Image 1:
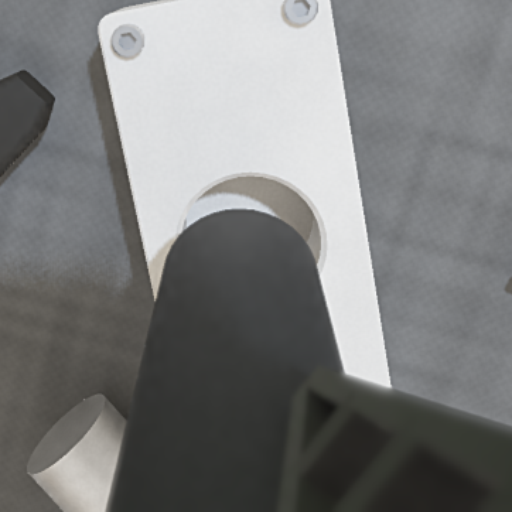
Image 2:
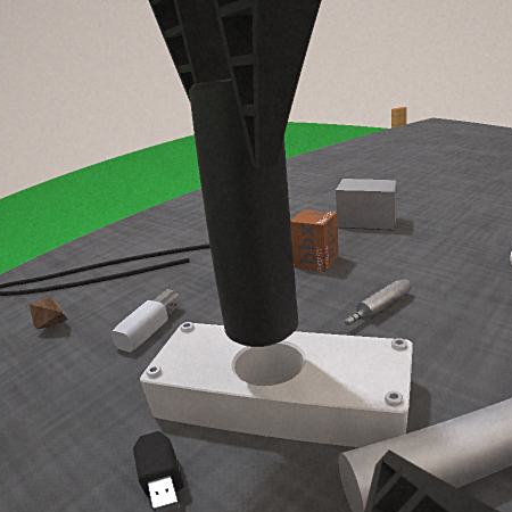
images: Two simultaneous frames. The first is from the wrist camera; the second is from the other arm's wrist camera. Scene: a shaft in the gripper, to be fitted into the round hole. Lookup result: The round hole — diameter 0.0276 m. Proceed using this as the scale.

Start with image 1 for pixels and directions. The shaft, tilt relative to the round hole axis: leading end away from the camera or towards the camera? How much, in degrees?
0°
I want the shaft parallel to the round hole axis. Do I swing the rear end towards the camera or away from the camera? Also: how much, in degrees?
0°
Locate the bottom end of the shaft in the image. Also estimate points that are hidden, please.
(240, 280)
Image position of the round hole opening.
(250, 245)
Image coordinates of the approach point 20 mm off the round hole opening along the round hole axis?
(252, 284)
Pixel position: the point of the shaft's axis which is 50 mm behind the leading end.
(241, 442)
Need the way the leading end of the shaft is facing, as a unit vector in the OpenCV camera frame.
[0.09, -0.21, 0.97]
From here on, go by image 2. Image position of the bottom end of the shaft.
(261, 327)
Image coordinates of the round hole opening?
(268, 361)
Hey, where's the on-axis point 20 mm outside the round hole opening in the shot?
(262, 318)
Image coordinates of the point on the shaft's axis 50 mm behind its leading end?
(245, 196)
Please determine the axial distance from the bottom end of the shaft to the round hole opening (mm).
17.2 mm
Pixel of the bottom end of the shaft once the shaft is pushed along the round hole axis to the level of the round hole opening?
(267, 364)
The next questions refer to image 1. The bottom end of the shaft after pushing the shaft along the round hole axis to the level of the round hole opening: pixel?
(239, 246)
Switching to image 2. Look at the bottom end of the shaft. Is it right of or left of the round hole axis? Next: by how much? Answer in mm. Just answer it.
Left, 0.8 mm
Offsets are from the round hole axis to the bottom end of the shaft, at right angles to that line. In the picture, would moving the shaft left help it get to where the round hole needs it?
No
